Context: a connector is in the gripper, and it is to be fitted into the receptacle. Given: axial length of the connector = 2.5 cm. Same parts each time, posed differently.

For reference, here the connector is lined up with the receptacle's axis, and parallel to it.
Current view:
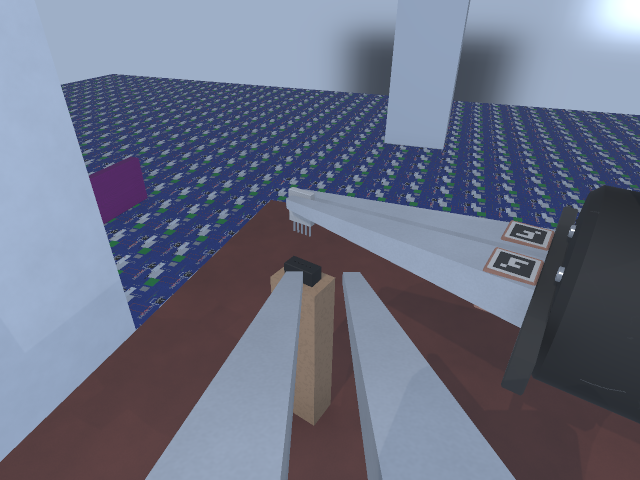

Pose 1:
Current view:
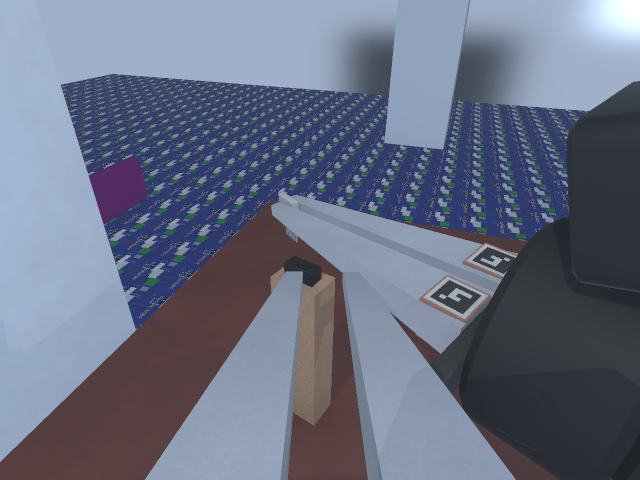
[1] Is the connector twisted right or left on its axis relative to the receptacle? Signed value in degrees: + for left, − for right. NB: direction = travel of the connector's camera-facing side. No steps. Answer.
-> 21.7

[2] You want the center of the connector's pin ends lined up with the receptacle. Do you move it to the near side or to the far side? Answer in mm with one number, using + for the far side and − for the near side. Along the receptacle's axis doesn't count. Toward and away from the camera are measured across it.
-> -3.8

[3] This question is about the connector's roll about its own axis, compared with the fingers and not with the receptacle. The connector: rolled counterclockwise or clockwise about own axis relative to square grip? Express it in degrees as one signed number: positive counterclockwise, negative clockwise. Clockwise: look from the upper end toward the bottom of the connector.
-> -9.9

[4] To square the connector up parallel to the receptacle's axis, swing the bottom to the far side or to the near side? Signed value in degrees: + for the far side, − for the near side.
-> -1.6

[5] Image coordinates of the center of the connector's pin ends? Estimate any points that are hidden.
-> (291, 238)
